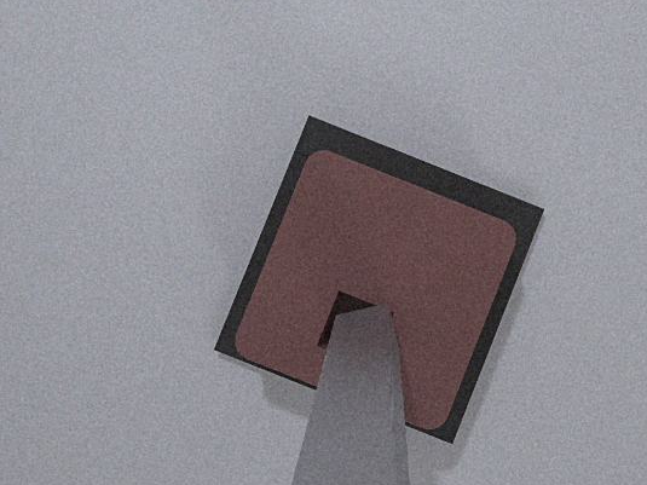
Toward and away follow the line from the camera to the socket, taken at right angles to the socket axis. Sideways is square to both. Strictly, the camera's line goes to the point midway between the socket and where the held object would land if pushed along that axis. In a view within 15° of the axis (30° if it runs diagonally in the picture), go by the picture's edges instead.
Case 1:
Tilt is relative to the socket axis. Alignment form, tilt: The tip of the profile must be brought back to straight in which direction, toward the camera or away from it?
The tip must be brought back 4° away from the camera.

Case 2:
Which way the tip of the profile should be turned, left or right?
It should be turned to the right.

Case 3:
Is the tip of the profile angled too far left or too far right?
Too far left

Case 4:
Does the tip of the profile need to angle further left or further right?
Further right

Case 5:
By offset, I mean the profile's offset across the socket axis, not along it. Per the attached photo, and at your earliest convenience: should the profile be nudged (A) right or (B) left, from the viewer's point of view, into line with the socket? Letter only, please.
B

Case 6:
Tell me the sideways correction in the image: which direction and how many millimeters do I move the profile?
Left, 5 mm

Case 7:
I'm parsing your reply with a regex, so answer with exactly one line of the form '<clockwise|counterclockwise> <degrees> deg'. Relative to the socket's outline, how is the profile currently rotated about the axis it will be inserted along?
counterclockwise 34 deg
